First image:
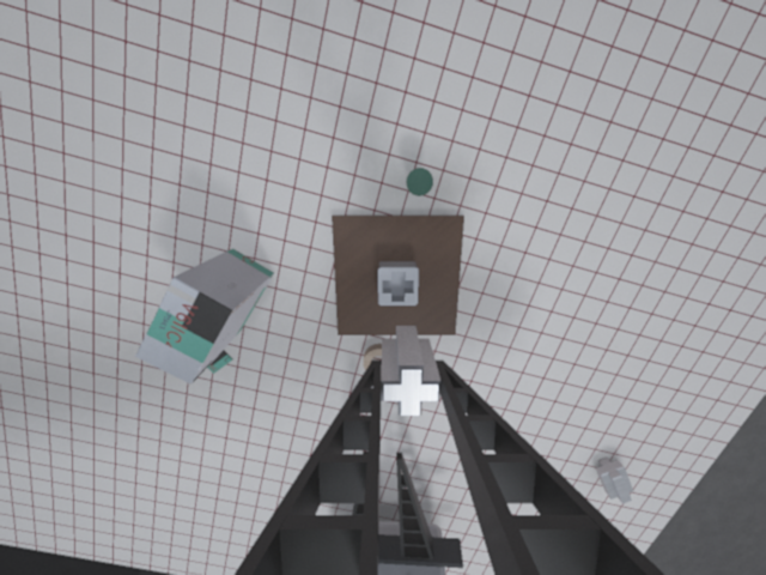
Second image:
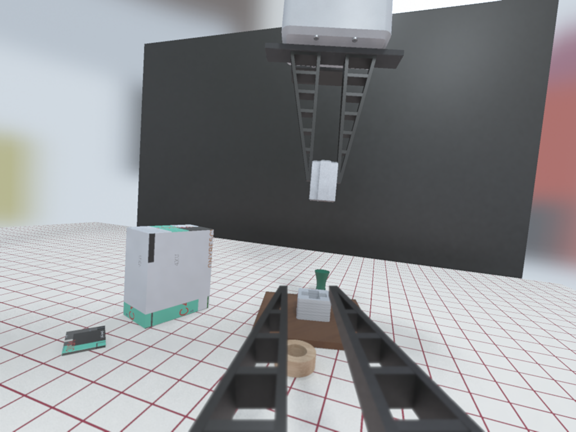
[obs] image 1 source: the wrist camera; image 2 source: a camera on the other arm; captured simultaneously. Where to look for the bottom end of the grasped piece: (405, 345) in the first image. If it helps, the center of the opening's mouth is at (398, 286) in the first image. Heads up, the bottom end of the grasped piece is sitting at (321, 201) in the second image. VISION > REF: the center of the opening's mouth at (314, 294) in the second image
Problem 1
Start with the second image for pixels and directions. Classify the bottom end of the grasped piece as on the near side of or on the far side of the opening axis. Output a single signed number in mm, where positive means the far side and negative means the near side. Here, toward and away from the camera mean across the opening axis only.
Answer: 0
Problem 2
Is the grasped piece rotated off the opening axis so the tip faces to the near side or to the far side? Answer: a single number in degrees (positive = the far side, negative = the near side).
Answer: 0
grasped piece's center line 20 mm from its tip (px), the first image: (408, 368)
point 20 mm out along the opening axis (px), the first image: (399, 296)
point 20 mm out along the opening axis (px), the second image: (315, 273)
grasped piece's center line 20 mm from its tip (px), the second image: (323, 179)
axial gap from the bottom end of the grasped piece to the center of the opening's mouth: 88 mm
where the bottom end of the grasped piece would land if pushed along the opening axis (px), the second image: (313, 294)
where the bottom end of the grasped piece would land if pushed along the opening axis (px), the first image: (398, 287)
